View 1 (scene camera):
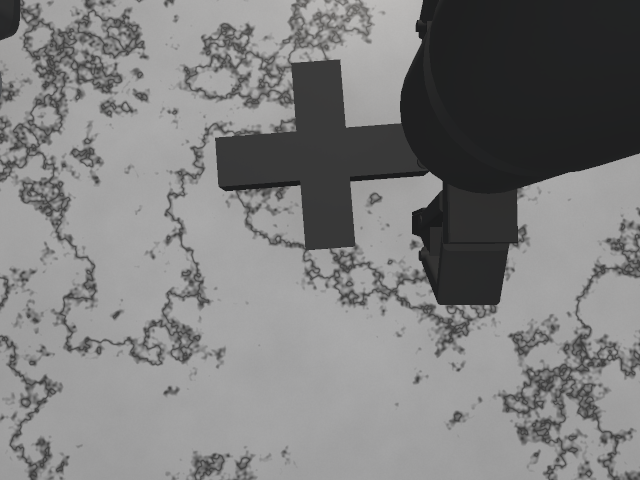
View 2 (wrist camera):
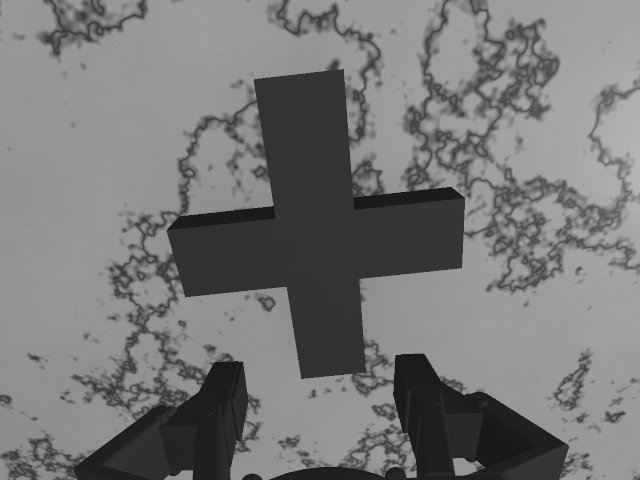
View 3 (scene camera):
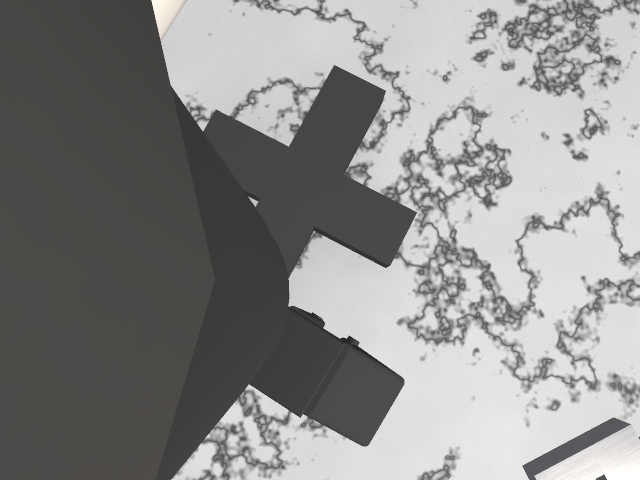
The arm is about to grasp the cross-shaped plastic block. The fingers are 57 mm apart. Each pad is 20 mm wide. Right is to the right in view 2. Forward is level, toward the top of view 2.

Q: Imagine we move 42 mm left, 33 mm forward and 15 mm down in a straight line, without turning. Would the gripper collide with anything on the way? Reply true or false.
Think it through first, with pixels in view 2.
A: Path of the gripper's tip: [320, 378] to [209, 285]
Height above the table: 14 mm to -2 mm
After 15 mm, a finger hits the cross-shaped plastic block at [365, 372].
Answer: true
